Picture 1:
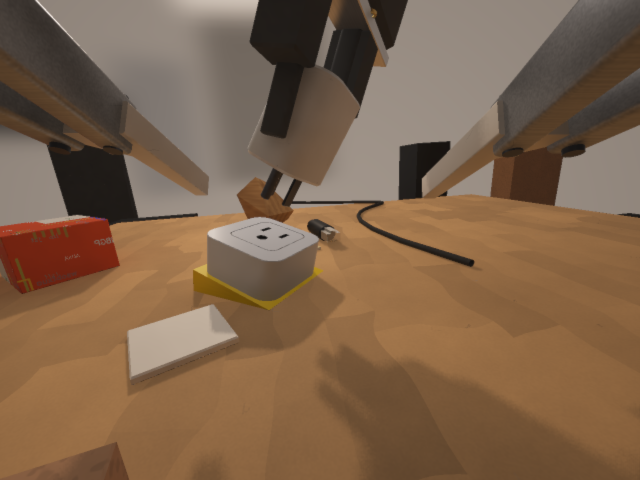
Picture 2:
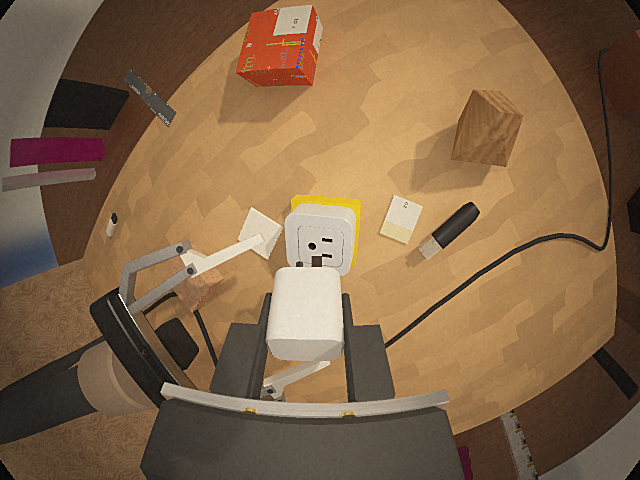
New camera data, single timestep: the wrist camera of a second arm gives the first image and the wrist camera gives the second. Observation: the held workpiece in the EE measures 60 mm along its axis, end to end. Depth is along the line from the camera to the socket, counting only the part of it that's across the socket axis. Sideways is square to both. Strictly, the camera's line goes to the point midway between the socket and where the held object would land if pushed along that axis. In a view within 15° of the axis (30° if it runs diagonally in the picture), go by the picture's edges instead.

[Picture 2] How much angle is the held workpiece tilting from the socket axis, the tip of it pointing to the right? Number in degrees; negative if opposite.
-18
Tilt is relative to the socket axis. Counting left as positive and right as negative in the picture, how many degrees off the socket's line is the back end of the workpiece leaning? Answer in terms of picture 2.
-18°
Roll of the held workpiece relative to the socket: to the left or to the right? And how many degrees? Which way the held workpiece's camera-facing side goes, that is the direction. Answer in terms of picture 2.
right, 2°
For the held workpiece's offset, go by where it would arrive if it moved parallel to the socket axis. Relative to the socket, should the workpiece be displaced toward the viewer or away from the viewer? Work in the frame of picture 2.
Toward the viewer
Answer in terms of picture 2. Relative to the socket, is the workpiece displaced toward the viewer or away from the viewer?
Away from the viewer
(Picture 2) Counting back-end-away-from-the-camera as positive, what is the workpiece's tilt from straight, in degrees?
6 degrees
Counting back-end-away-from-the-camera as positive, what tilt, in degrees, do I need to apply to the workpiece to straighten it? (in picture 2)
-6 degrees
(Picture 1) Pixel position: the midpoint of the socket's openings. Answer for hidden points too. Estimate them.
(269, 234)
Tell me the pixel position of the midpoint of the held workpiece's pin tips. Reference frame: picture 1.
(271, 199)
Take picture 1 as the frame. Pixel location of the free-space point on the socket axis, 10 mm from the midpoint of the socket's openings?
(270, 217)
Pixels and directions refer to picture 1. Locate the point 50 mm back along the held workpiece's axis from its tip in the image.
(316, 104)
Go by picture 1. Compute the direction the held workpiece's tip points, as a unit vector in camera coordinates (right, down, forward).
[-0.46, 0.85, 0.27]
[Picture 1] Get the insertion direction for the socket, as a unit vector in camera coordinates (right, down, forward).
[-0.15, 0.91, 0.39]
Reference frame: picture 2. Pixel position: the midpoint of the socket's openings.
(320, 247)
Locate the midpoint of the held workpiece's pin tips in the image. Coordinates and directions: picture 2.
(308, 263)
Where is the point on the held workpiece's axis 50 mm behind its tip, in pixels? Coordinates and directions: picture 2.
(305, 333)
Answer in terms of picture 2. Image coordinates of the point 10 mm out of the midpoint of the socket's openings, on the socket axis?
(316, 254)
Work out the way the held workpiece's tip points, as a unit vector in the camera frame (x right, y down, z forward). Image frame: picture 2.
[0.00, -0.66, 0.75]
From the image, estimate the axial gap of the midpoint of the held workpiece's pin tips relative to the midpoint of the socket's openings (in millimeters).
20.6 mm
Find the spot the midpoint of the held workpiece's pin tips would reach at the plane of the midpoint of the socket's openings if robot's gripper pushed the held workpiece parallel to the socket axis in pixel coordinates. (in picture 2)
(317, 247)
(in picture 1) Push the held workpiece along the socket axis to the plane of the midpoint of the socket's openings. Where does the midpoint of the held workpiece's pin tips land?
(267, 236)
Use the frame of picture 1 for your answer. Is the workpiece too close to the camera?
Yes.
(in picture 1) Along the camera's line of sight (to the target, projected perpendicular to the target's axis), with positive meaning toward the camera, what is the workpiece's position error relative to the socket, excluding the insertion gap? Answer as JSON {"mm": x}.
{"mm": 2.2}
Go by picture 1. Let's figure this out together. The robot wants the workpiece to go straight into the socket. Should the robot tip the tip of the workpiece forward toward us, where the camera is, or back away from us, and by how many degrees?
Back away from us, 4 degrees.
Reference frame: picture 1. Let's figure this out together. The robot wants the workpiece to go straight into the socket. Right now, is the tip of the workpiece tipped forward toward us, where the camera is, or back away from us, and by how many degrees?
Forward toward us, 4 degrees.
